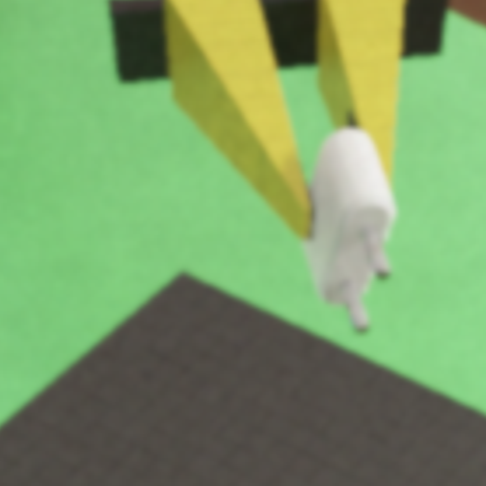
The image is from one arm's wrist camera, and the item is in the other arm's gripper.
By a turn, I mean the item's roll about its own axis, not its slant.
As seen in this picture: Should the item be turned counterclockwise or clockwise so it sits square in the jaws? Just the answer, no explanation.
counterclockwise
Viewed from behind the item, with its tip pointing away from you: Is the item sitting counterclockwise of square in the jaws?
yes
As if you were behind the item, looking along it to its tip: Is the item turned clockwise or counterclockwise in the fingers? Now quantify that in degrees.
counterclockwise, 13°
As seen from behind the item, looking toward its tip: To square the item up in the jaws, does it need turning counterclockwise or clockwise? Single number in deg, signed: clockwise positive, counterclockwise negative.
13
